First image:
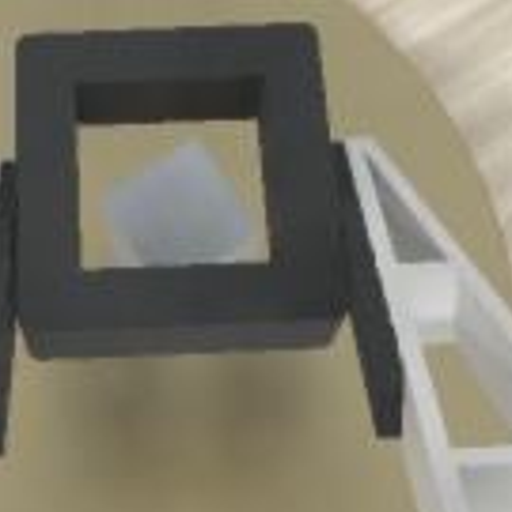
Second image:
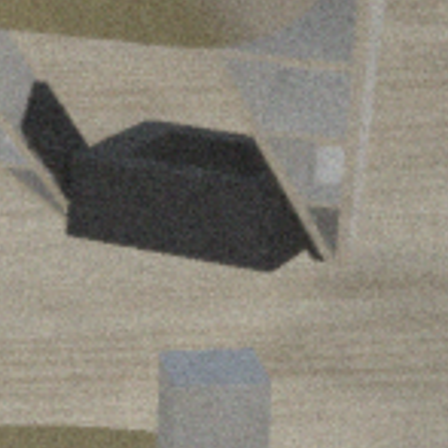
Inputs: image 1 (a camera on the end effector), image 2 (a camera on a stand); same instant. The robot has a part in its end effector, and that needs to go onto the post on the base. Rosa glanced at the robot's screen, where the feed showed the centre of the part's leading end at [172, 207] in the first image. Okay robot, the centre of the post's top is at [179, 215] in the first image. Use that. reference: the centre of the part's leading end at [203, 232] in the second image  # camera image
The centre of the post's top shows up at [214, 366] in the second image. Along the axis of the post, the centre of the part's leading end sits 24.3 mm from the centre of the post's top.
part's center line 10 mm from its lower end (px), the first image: [174, 177]
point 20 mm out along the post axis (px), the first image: [178, 177]
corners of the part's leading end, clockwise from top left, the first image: [22, 80], [304, 68], [336, 348], [26, 362]
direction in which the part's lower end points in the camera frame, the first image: [0.01, 0.46, 0.89]
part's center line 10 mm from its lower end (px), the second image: [209, 170]
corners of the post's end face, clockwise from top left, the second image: [158, 351], [252, 347], [271, 382], [174, 386]
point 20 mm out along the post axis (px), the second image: [217, 249]
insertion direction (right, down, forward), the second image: [0.03, 0.93, 0.37]
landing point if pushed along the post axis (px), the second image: [199, 375]
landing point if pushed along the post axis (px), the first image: [175, 250]
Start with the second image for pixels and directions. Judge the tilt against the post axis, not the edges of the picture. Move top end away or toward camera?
toward
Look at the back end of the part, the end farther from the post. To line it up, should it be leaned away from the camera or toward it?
Toward it
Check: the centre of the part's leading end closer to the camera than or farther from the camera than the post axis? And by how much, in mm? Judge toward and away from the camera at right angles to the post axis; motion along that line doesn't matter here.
4.1 mm closer
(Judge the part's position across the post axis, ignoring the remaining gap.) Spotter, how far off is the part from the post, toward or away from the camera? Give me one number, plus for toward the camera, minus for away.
+4.1 mm
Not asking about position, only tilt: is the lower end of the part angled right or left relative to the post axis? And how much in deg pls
4 degrees left
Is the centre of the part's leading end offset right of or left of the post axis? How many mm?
2.4 mm left
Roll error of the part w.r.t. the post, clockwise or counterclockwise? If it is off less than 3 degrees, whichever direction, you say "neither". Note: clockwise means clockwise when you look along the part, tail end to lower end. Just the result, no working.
clockwise
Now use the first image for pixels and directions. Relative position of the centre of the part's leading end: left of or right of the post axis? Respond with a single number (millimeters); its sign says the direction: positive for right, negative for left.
-0.7
